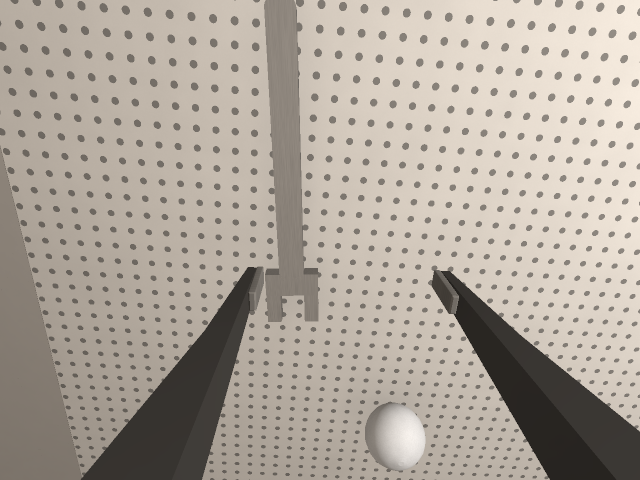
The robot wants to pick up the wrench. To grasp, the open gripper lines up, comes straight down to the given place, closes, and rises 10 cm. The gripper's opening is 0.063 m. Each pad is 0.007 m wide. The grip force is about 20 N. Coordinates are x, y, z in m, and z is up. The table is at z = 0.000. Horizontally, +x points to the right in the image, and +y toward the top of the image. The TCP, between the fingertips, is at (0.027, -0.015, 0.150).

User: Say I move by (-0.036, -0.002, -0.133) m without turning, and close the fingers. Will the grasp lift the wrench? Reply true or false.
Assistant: false

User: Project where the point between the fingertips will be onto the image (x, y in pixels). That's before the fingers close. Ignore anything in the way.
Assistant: (283, 192)
